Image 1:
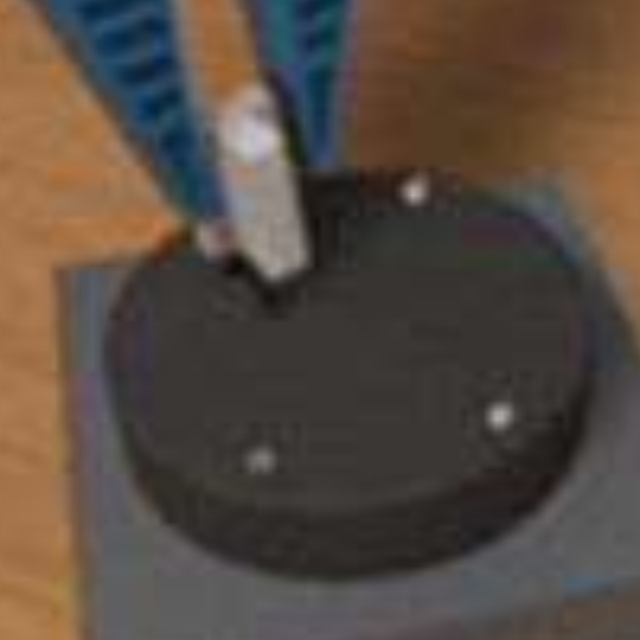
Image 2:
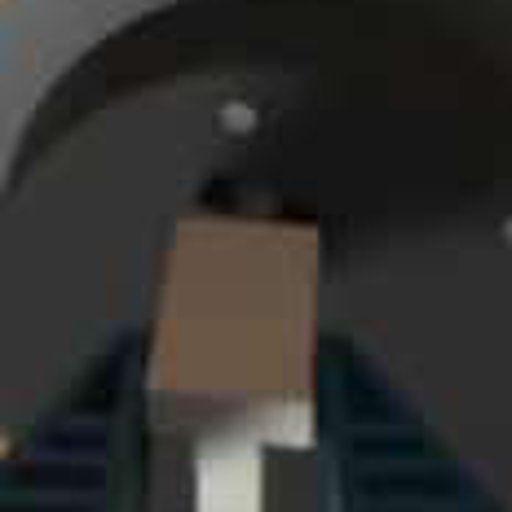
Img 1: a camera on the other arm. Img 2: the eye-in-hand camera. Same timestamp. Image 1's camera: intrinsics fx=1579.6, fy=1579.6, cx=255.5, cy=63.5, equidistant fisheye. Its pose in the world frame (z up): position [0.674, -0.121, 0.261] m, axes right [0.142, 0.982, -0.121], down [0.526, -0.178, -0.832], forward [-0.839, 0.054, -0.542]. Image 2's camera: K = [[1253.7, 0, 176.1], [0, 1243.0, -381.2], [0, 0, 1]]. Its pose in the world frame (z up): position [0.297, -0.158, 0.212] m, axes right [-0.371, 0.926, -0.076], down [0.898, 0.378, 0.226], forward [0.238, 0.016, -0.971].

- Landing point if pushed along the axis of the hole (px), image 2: (249, 239)
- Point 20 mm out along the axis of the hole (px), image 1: (259, 208)
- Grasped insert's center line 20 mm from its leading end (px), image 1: (247, 170)
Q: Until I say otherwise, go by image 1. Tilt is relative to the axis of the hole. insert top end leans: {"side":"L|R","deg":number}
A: {"side":"L","deg":3}
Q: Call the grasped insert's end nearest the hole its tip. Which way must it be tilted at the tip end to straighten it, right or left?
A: left
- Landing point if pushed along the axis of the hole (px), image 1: (270, 278)
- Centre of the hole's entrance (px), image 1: (271, 282)
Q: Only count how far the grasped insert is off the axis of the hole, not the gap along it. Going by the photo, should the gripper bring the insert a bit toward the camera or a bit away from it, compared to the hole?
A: A bit toward the camera, 1.3 mm.
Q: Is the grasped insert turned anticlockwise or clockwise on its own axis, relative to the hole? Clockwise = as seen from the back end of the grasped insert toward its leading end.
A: Anticlockwise
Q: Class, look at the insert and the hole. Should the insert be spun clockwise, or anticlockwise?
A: clockwise
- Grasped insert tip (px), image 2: (247, 282)
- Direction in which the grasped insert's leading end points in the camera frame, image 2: [0.13, -0.21, 0.97]
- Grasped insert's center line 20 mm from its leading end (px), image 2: (235, 392)
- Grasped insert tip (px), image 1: (265, 246)
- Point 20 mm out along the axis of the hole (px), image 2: (242, 349)
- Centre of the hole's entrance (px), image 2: (245, 245)
